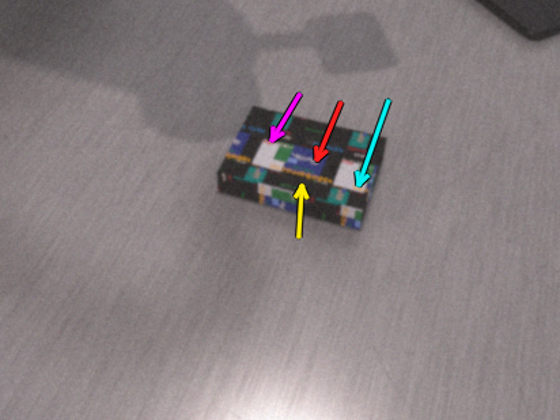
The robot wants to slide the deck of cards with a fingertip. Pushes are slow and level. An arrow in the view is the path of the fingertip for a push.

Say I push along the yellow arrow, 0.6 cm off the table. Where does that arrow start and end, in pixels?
From (298, 236) to (302, 186)

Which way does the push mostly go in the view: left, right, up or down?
up

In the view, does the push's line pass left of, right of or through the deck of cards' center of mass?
Through it

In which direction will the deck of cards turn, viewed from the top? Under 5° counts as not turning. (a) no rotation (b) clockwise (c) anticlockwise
a
